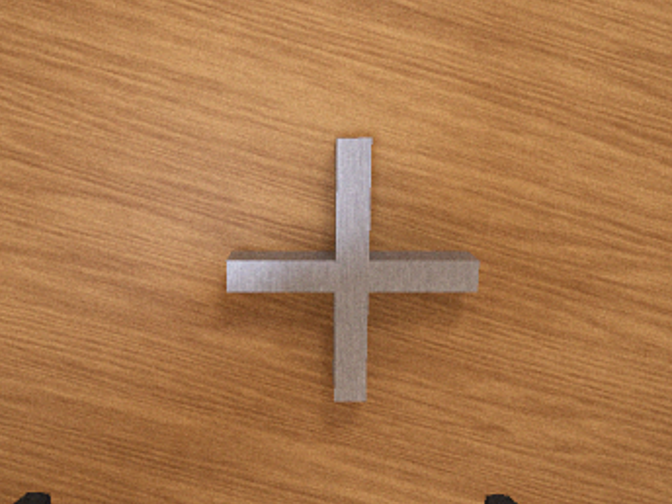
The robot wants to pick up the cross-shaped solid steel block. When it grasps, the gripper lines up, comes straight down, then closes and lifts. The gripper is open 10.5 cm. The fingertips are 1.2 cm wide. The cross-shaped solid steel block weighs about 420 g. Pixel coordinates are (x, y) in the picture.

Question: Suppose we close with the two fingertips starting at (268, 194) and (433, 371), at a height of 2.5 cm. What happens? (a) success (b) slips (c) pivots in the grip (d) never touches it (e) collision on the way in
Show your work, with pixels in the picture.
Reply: Way in: clear.
Between the pads: nothing. They close 0.7 cm short of it.
Answer: d
